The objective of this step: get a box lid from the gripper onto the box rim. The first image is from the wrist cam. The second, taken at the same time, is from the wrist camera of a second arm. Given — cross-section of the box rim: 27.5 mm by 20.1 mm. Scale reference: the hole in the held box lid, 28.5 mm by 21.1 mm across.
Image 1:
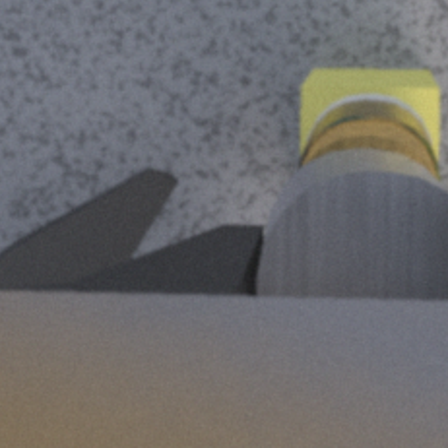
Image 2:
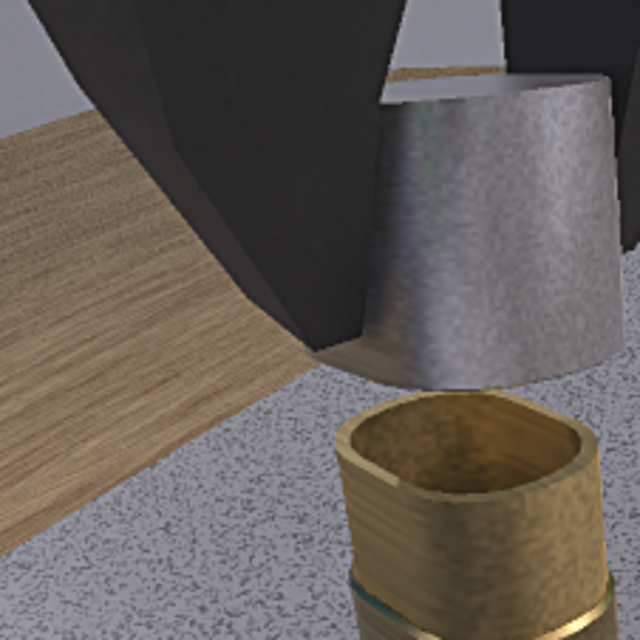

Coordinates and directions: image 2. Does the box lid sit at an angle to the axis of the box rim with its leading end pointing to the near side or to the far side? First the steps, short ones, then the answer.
If it were straight, the box lid would be seen about 70° from end-on
It's seen about 75° from end-on
Its back end leans 75 - 70 = 5° to the far side, so its leading end points to the near side
Answer: Near side
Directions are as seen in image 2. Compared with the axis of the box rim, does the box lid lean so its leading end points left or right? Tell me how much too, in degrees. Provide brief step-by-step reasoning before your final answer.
Leading end at (459, 343)
20 mm back along its center line: (439, 121)
If it were straight, that would be at (433, 125)
The difference has a component of 5.6 px right
At about 11.73 px/mm, that's 5.6 / 11.73 = 0.5 mm
Its back end leans asin(0.5 / 20) = 1° that way, so its leading end points left
Answer: Left, 1°
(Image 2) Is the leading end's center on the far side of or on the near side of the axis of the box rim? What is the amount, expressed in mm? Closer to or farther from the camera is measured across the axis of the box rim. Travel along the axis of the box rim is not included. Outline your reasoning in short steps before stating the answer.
Image 2: leading end at (459, 343), box rim at (462, 439)
Image 1: leading end at (361, 276), box rim at (366, 238)
Let g be the gap along the axis, d the offset away from image 2's camera, and s the offset to the right in image 2
s ≈ 0.8 mm
In image 2 it looks 8.6 mm out along the axis: 0.91 g + 0.41 d = 8.6
In image 1 it looks 4.6 mm out along the axis: 0.24 g - 0.83 d + 0.51 s = 4.6
Solving: g = 10.4 mm, d = -2.1 mm
Answer: Near side, 2.1 mm
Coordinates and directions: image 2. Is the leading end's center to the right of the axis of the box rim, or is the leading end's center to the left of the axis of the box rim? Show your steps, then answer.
Leading end at (459, 343), box rim at (462, 439)
Gap along the axis ≈ 10.4 mm
Pushed straight on, it lands at (471, 447)
Its miss has a component of 8.3 px right
Scale that way ≈ 10.69 px/mm
Offset = 8.3 / 10.69 = 0.8 mm
Answer: Right
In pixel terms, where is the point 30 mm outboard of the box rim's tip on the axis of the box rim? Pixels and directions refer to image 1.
(363, 309)
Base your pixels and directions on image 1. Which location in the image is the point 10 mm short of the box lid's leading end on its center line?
(366, 296)
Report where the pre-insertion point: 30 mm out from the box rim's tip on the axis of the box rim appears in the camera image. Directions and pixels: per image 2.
(424, 126)
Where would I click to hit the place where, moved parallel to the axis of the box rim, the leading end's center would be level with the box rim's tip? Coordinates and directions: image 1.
(362, 254)
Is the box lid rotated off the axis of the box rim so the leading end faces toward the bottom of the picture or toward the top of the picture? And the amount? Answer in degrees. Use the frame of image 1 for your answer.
Down, 3°
